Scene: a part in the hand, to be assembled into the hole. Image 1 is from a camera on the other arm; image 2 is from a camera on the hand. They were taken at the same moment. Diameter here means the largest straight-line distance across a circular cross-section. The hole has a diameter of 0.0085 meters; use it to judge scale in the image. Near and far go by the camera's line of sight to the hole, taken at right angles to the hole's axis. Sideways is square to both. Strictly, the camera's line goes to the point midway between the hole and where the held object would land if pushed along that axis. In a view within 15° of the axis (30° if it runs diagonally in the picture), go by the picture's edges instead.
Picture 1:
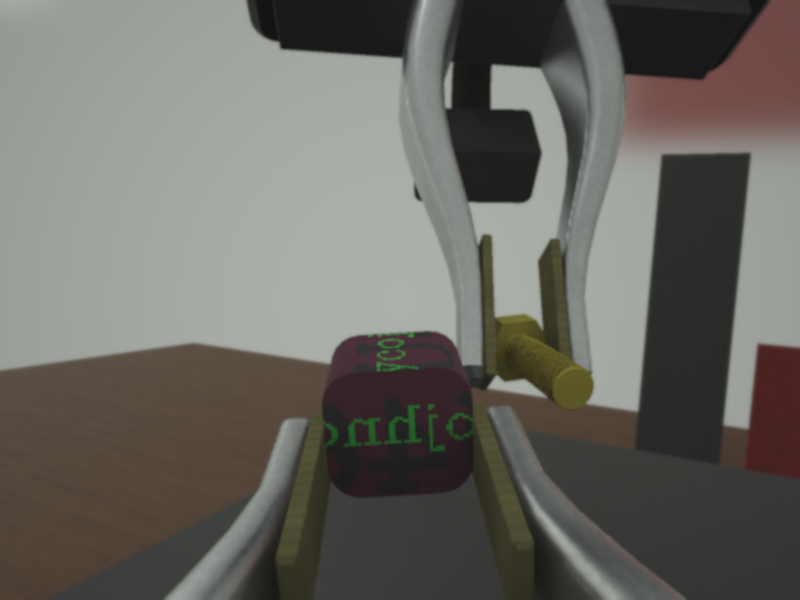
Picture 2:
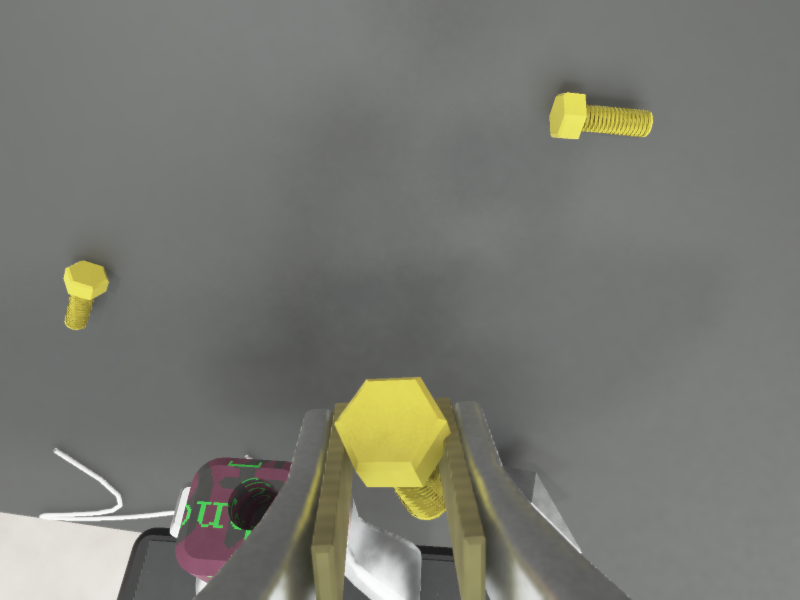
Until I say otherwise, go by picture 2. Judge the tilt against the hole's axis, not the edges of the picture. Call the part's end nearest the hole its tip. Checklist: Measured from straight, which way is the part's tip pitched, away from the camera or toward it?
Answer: The tip is pitched 7° toward the camera.
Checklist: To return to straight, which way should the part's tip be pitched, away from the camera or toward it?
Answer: The tip should be pitched 7° away from the camera.
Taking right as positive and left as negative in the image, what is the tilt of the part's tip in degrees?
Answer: 9°
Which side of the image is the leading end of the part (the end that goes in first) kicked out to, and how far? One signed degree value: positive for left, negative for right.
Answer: -9°
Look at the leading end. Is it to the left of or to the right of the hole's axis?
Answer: Right
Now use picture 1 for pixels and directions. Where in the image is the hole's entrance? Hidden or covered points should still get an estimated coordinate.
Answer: (407, 391)
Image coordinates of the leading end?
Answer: (574, 389)
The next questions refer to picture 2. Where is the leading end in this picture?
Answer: (427, 495)
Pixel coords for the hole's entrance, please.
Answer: (253, 503)
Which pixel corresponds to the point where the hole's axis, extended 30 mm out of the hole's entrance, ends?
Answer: (199, 436)
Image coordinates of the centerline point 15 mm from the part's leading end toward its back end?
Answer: (409, 460)
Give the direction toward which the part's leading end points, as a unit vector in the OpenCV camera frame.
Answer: [0.21, 0.59, 0.78]
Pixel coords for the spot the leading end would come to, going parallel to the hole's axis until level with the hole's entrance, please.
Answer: (427, 499)
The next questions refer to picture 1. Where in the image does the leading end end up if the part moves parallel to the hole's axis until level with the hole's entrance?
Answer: (578, 394)
